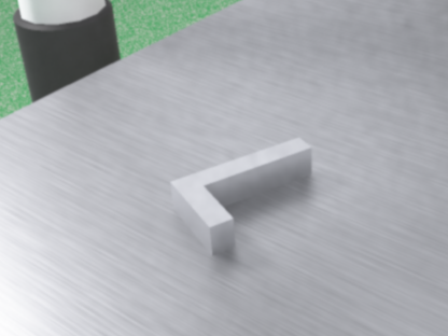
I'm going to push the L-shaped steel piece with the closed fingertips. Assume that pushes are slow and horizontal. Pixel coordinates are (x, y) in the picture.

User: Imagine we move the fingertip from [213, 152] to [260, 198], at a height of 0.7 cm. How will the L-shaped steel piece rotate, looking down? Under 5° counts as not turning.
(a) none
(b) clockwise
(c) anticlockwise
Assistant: b
